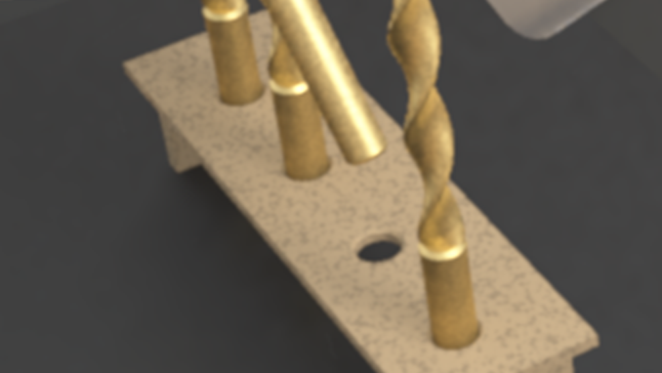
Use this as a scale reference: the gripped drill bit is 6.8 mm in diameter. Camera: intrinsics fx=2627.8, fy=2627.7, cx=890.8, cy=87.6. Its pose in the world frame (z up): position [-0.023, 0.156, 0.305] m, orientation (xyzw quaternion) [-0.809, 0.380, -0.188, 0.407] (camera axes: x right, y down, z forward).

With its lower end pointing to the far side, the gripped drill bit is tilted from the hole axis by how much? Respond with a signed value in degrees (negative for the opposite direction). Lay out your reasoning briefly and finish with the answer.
If it were straight, the gripped drill bit would be seen about 53° from end-on
It's seen about 76° from end-on
Its back end leans 76 - 53 = 23° to the far side, so its lower end points to the near side
Answer: -23
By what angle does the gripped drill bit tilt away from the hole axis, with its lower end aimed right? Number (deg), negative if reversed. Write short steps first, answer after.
Lower end at (369, 156)
20 mm back along its center line: (308, 36)
If it were straight, that would be at (351, 46)
The difference has a component of 41.6 px left
At about 7.11 px/mm, that's 41.6 / 7.11 = 5.9 mm
Its back end leans asin(5.9 / 20) = 17° that way, so its lower end points right
Answer: +17
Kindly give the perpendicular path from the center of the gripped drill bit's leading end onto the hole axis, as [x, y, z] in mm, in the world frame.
[-0.5, 0.6, 0.0]
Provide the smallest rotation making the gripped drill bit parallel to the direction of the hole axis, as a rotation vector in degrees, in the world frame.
[28, 1, 0]
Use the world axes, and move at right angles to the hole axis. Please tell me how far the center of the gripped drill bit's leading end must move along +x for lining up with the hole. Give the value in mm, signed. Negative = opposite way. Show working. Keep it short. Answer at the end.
Move right ≈ -0.8 mm, along [0.81, -0.58, 0.00]
Move to the far side ≈ 0.2 mm, along [0.58, 0.81, 0.00]
x: -0.8 × 0.81 + 0.2 × 0.58 = -0.5 mm
Answer: -0.5
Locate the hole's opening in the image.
(377, 245)
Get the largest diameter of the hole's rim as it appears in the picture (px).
48 px
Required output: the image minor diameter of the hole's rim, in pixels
29 px
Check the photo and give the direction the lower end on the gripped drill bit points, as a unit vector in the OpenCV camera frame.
[0.38, 0.88, 0.30]
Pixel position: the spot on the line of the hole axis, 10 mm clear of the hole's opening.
(369, 194)
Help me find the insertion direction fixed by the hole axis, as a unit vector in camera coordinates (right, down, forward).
[0.01, 0.80, 0.60]
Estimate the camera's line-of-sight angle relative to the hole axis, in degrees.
51 degrees
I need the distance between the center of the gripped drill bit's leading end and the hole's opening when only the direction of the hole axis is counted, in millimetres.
17.1 mm
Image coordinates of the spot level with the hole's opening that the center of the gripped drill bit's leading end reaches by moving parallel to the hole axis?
(383, 245)
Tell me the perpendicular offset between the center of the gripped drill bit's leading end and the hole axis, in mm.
0.8 mm
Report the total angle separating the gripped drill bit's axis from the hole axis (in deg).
28 degrees
